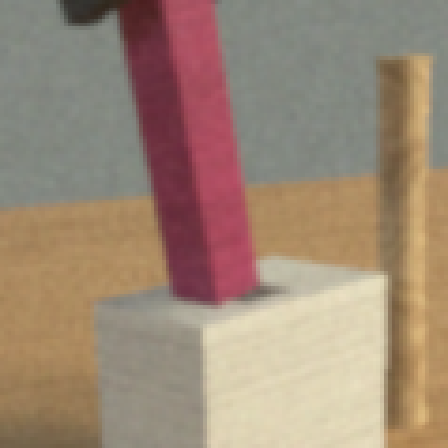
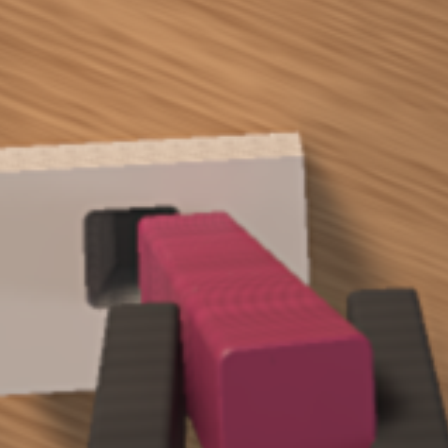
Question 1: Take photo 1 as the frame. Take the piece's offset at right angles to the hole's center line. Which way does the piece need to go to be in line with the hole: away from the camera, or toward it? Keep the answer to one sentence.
It needs to go away from the camera.
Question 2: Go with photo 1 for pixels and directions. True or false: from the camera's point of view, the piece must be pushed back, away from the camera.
True
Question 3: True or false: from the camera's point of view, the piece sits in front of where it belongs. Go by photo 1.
True
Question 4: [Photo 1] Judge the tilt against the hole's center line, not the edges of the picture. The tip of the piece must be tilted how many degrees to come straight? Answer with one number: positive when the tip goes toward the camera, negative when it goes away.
+7.2°
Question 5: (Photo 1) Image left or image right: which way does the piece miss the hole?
Image left
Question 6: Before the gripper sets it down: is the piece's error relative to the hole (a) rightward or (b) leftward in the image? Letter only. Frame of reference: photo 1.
b
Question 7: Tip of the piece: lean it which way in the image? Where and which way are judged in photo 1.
Left
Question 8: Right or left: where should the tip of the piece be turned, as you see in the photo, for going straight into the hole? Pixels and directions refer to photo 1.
left
